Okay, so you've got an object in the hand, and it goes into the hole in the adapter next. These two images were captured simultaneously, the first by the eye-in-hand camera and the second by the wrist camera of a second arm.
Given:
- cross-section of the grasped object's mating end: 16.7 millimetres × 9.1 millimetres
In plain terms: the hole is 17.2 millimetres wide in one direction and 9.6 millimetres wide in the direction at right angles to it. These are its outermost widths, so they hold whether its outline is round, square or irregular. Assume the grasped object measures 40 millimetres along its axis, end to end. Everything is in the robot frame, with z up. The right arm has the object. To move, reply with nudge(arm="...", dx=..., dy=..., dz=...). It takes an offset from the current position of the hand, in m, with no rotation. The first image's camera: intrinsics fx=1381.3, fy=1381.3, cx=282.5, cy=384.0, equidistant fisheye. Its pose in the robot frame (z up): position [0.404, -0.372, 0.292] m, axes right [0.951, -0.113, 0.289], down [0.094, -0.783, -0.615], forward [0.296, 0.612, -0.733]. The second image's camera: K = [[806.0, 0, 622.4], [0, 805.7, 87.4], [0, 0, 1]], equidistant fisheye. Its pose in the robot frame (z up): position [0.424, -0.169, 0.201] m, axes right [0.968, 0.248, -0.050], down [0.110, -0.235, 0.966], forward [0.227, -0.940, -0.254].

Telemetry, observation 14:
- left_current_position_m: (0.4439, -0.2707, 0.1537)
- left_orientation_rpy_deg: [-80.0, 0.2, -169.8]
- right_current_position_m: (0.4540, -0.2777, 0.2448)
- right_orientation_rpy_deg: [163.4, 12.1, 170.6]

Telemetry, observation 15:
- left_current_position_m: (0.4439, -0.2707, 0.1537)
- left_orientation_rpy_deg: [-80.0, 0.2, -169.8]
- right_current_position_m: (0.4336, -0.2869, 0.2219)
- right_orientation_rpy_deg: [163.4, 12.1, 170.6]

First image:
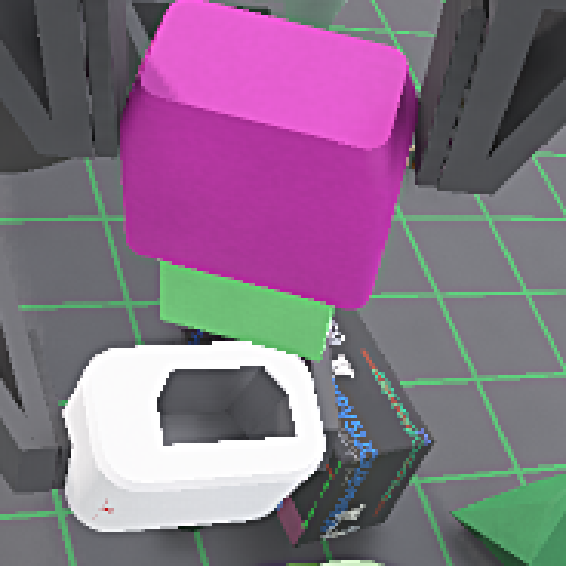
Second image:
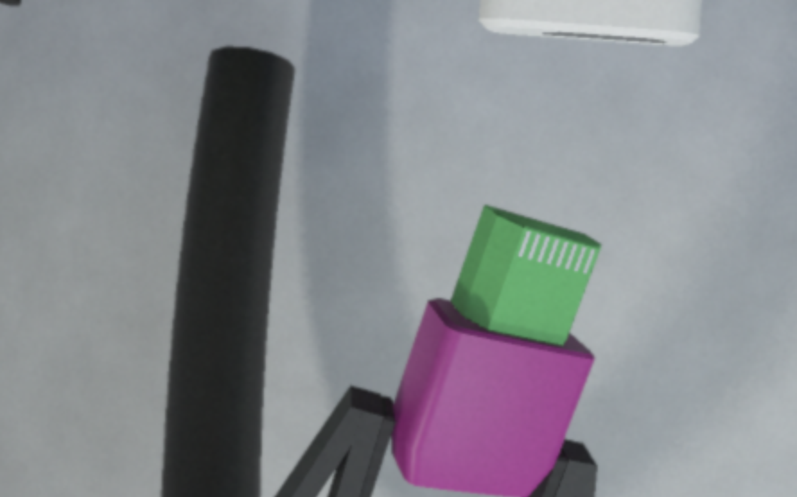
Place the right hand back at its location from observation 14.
nudge(arm="right", dx=0.0204, dy=0.0092, dz=0.0229)
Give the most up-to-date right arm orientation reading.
[163.4, 12.1, 170.6]
